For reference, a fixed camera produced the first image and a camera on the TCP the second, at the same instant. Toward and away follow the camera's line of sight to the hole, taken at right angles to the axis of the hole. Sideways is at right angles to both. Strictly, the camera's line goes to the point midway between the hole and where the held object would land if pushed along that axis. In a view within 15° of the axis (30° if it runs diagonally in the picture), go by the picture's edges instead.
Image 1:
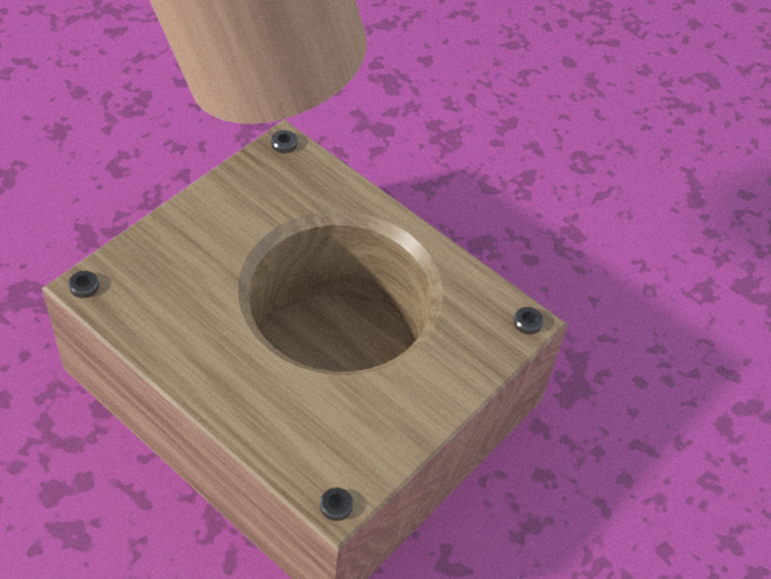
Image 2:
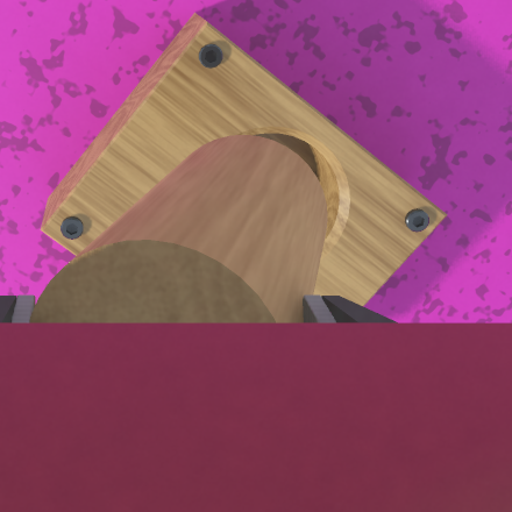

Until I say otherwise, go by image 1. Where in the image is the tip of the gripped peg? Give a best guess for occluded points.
[277, 60]
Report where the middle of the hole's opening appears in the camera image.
[341, 288]
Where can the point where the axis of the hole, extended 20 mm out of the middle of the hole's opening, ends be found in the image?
[345, 219]
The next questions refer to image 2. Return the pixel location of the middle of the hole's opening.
[269, 205]
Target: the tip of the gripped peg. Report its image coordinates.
[244, 214]
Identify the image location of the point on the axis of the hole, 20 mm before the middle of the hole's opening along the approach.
[286, 232]
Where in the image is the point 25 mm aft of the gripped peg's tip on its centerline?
[221, 253]
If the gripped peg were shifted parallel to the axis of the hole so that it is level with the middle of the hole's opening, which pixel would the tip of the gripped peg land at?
[214, 157]
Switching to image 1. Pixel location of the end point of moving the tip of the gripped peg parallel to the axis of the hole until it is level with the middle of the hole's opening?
[278, 233]
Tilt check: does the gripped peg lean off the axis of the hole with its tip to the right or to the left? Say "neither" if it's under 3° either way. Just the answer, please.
right
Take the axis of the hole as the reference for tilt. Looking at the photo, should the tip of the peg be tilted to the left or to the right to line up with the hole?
To the left.
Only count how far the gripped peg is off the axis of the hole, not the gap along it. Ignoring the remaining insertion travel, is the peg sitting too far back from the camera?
Yes.
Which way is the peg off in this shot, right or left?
It's off to the left.
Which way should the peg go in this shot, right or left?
It should go right.
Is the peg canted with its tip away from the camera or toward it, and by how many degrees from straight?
Tip toward the camera, 4°
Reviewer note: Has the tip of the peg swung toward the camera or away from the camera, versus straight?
The tip has swung 4° toward the camera.
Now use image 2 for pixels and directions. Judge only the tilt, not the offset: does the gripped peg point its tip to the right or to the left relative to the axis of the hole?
right
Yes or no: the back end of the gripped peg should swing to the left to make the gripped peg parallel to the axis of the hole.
no
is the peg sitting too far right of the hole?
no
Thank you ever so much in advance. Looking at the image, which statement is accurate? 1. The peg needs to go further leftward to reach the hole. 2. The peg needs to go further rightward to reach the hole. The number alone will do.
2
